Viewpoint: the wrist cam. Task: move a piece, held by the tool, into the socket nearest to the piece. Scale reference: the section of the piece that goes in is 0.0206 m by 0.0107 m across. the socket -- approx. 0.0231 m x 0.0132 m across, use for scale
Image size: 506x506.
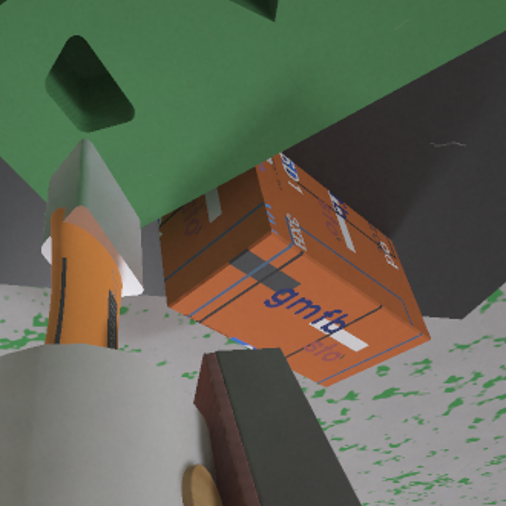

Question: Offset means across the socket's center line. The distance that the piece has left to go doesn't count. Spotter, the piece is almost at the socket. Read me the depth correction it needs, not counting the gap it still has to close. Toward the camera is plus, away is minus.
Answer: -1.8 mm
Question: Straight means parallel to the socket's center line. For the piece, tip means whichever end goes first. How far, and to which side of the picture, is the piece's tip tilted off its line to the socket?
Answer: 2° to the right
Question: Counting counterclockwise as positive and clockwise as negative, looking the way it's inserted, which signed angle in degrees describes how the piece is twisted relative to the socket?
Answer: -5°
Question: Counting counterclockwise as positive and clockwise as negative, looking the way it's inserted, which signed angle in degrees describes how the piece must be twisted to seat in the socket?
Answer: 5°
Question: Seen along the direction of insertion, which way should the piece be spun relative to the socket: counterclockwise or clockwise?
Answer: It should be spun counterclockwise.
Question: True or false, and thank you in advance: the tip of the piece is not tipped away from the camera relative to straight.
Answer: False
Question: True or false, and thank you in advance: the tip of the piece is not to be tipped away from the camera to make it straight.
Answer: True
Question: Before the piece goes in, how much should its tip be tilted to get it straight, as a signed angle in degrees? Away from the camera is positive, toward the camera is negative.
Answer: -5°
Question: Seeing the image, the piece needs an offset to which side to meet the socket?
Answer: The left
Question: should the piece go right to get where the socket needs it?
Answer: no
